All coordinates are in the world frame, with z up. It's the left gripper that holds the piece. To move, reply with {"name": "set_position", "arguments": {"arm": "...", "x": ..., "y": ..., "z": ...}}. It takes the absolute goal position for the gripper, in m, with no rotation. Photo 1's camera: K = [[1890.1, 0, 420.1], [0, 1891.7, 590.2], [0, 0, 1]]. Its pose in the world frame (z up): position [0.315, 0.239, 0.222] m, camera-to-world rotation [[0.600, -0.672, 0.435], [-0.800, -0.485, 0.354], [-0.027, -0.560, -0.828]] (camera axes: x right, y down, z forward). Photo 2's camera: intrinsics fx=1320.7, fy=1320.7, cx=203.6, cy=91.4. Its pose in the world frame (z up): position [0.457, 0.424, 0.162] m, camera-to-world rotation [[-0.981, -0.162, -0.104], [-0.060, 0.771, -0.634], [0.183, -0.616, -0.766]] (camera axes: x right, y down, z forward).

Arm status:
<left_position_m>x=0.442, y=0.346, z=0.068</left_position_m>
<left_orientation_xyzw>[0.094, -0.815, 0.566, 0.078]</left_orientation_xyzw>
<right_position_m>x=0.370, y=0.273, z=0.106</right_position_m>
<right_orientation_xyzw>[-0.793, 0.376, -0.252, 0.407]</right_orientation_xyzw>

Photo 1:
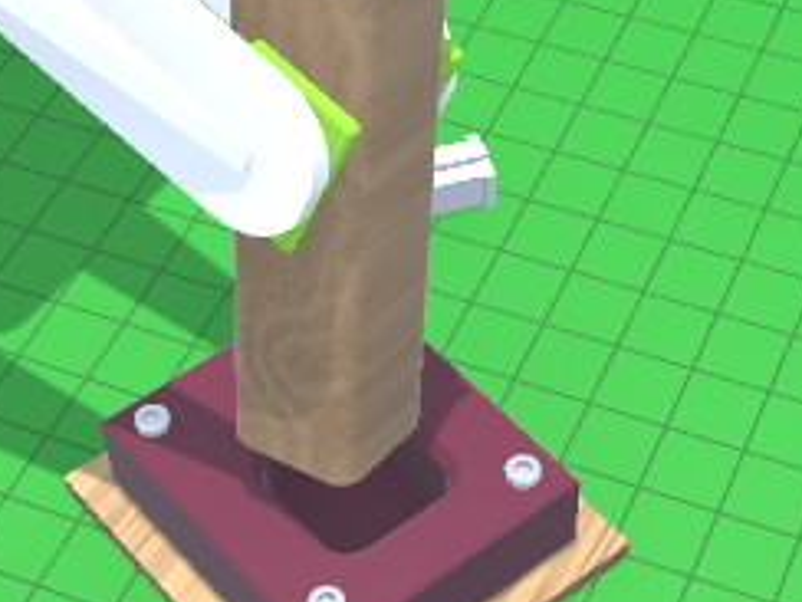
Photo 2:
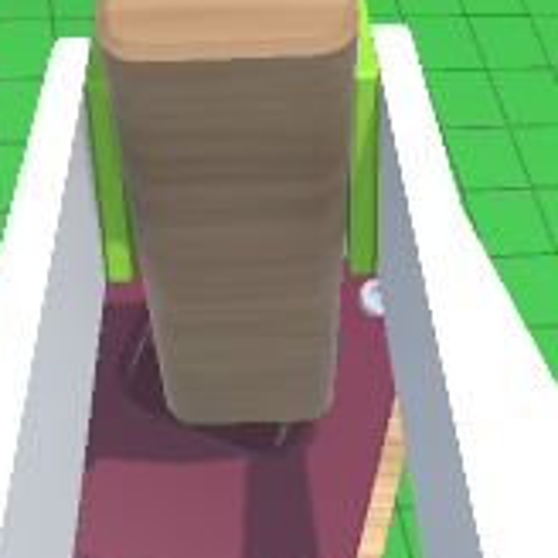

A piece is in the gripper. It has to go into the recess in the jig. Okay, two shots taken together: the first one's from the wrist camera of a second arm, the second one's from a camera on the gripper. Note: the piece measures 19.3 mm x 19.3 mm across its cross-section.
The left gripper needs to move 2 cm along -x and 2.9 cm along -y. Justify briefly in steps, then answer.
Now at x=0.442, y=0.346, z=0.068
Move by x=-0.020, y=-0.029, z=0.000
x: 0.442 - 0.020 = 0.422
y: 0.346 - 0.029 = 0.317
z: 0.068 + 0.000 = 0.068
Answer: {"name": "set_position", "arguments": {"arm": "left", "x": 0.422, "y": 0.317, "z": 0.068}}
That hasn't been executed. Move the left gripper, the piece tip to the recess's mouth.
{"name": "set_position", "arguments": {"arm": "left", "x": 0.443, "y": 0.343, "z": 0.060}}
